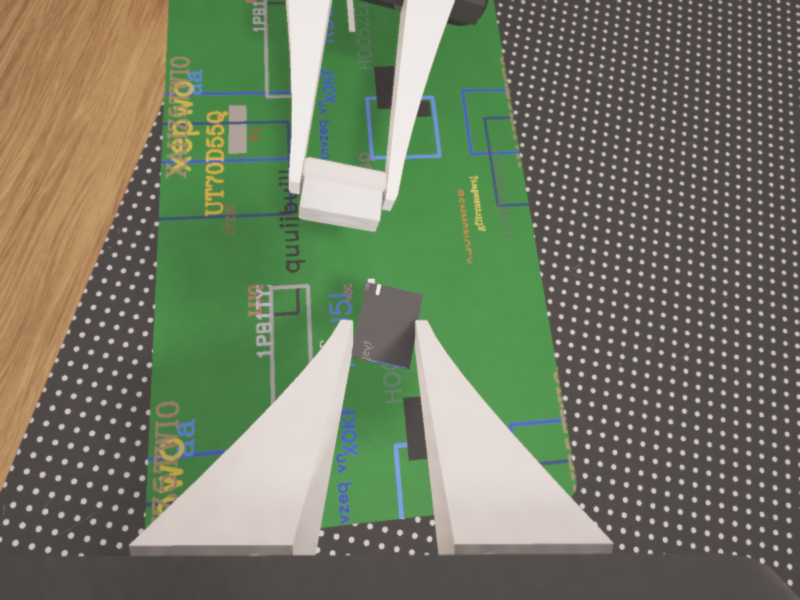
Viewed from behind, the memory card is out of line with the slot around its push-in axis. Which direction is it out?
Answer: Counterclockwise
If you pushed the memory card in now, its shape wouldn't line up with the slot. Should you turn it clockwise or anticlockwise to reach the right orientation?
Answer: Turn it clockwise.
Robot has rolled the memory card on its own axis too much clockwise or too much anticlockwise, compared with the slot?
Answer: anticlockwise
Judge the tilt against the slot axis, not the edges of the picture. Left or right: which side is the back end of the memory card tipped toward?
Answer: Left
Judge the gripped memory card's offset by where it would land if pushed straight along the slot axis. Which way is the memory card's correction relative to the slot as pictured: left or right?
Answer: Left
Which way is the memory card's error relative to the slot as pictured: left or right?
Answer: Right
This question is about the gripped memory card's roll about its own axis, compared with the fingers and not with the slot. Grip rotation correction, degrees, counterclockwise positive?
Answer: +8°
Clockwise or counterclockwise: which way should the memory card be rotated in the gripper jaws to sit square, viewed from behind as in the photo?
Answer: Counterclockwise
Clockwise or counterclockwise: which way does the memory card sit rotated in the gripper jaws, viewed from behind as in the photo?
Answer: Clockwise
